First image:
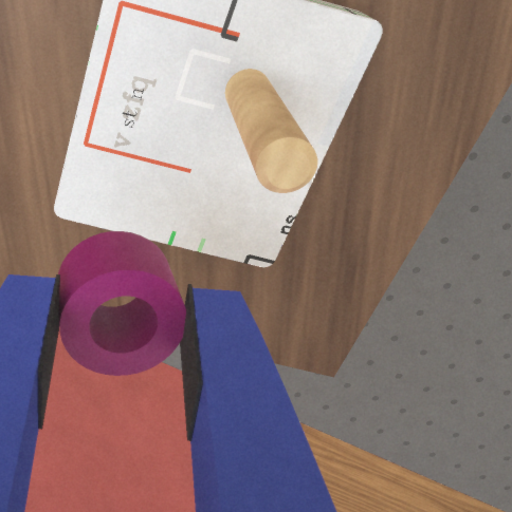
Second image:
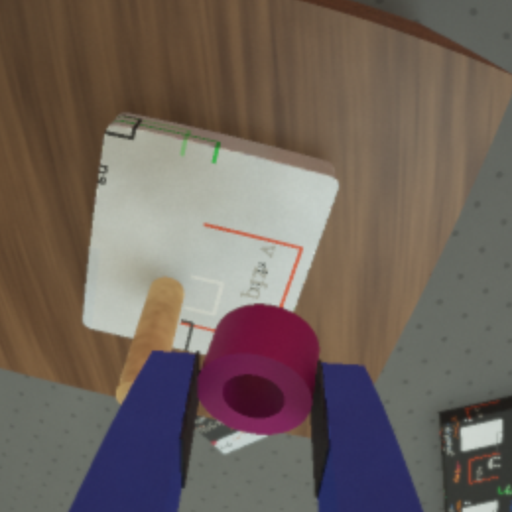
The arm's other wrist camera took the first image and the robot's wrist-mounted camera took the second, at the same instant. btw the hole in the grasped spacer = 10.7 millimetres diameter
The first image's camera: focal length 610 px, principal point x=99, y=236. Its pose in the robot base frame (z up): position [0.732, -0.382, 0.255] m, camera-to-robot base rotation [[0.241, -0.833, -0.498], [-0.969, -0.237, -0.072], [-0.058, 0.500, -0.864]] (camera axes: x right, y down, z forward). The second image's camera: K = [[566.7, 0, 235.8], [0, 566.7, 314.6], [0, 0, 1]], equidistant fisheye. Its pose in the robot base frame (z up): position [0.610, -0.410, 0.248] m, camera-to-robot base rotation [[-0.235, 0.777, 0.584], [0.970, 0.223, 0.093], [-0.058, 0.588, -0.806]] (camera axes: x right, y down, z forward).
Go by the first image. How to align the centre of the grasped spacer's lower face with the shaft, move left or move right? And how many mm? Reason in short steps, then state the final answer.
Leading end at x=113, y=281, shaft at x=288, y=169
Gap along the axis ≈ 3.6 mm
Pushed straight on, it lands at x=114, y=269
Its miss has a component of 187.2 px left
Scale that way ≈ 6.0 px/mm
Offset = 187.2 / 6.0 = 31.2 mm
Final answer: 31.2 mm right

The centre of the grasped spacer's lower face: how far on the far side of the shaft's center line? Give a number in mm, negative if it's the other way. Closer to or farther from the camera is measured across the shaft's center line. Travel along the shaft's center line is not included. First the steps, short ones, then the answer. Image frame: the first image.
The first image: leading end at x=113, y=281, shaft at x=288, y=169
The second image: leading end at x=266, y=345, shaft at x=136, y=402
Let g be the gap along the axis, d the offset away from the first image's camera, and s the offset to the right in the first image
s ≈ -31.2 mm
In the first image it looks 3.7 mm out along the axis: 0.46 g + 0.84 d + 0.3 s = 3.7
In the second image it looks -16.1 mm out along the axis: 0.73 g - 0.59 d + 0.34 s = -16.1
Solving: g = 3.5 mm, d = 13.6 mm
Final answer: 13.6

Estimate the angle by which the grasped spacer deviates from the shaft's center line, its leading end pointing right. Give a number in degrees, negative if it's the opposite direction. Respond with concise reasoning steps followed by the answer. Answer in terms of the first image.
Leading end at x=113, y=281
10 mm back along its center line: x=121, y=313
If it were straight, that would be at x=111, y=316
The difference has a component of 9.8 px right
At about 6.23 px/mm, that's 9.8 / 6.23 = 1.6 mm
Its rear end leans asin(1.6 / 10) = 9° that way, so its leading end points left
Final answer: -9

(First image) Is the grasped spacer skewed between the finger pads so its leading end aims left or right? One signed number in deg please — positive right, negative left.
-8
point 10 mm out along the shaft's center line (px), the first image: x=302, y=197
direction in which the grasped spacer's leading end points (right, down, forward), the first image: [-0.09, -0.45, 0.89]
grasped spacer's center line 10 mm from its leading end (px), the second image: x=256, y=383
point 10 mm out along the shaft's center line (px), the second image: x=127, y=436
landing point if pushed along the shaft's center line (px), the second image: x=266, y=333

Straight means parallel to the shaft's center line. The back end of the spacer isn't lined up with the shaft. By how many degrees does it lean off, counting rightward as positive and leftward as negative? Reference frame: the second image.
-8°

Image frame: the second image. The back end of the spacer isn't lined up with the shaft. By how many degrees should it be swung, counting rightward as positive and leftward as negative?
+8°
